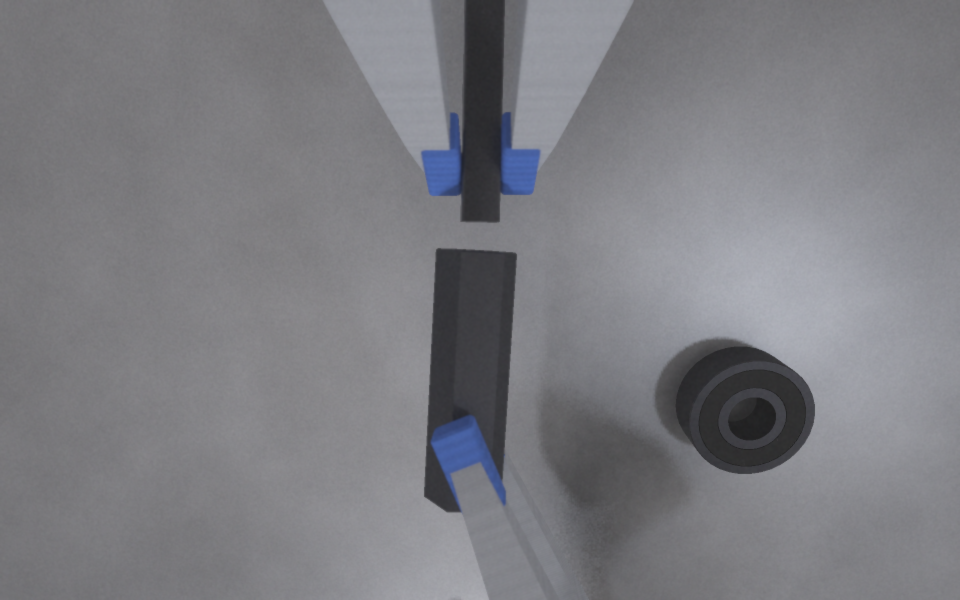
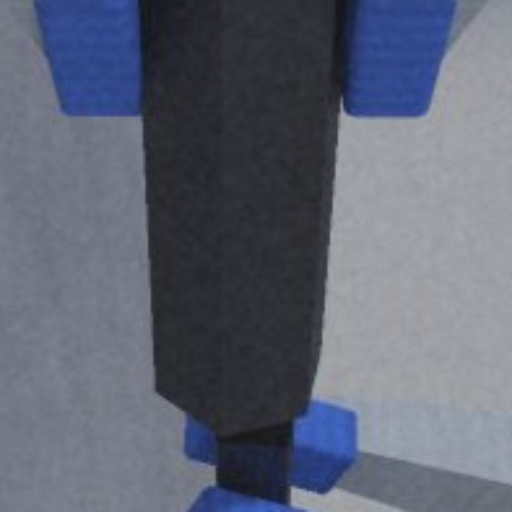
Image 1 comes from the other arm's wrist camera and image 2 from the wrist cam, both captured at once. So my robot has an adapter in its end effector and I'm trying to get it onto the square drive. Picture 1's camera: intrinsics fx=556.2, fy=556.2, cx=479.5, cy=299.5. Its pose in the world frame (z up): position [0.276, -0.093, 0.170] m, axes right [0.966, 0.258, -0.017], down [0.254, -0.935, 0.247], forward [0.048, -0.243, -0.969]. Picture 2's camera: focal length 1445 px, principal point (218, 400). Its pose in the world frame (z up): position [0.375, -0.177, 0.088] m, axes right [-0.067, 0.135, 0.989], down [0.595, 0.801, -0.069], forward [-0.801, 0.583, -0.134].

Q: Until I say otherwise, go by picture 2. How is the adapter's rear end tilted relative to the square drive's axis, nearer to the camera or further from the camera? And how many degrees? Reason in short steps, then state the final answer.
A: Leading end at (239, 374)
30 mm back along its center line: (244, 72)
If it were straight, that would be at (239, 82)
The difference has a component of 10.2 px further from the camera
At about 9.33 px/mm, that's 10.2 / 9.33 = 1.1 mm
Its rear end leans asin(1.1 / 30) = 2° that way, so its leading end points nearer to the camera
Answer: 2 degrees further
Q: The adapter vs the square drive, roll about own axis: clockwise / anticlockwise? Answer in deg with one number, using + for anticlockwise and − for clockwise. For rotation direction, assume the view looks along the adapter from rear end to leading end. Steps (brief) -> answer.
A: Across its leading end, its midline runs from (160, 393) to (315, 356)
Matched to the square drive, that would run from (158, 367) to (320, 382)
So it's rolled about 25° anticlockwise
Answer: 25
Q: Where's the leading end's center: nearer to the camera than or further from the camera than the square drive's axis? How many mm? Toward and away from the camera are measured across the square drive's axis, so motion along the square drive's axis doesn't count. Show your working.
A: Picture 2: leading end at (239, 374), square drive at (255, 415)
Picture 1: leading end at (477, 250), square drive at (479, 222)
Let g be the gap along the axis, d the offset away from picture 2's camera, and s the offset to the right in picture 2
s ≈ -1.4 mm
In picture 2 it looks 3.3 mm out along the axis: 0.63 g + 0.78 d + 0.01 s = 3.3
In picture 1 it looks 4.9 mm out along the axis: 1.0 g - 0.03 s = 4.9
Solving: g = 4.9 mm, d = 0.3 mm
Answer: 0.3 mm further
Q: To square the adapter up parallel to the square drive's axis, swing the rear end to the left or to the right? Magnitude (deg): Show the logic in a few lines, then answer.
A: Leading end at (239, 374)
30 mm back along its center line: (244, 72)
If it were straight, that would be at (239, 82)
The difference has a component of 4.7 px to the right
At about 14.96 px/mm, that's 4.7 / 14.96 = 0.3 mm
Its rear end leans asin(0.3 / 30) = 1° that way, so its leading end points to the left
Answer: 1 degree left
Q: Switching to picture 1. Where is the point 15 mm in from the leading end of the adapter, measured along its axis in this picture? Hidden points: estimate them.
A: (472, 335)
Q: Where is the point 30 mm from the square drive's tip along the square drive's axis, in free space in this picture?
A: (476, 392)
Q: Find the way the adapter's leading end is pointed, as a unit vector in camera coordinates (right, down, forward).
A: [0.06, -0.99, -0.10]
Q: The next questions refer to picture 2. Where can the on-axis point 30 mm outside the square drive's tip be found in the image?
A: (260, 143)
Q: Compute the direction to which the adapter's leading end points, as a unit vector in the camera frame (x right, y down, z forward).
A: [0.00, 0.67, 0.75]
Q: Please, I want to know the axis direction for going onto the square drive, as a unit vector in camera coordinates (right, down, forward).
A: [0.01, 0.64, 0.77]
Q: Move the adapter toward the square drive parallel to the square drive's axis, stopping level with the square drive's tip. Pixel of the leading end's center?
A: (239, 411)
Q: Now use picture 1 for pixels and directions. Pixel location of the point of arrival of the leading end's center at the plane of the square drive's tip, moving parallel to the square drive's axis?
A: (477, 222)
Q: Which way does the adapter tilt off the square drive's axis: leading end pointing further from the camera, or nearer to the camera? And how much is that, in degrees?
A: 1 degree further
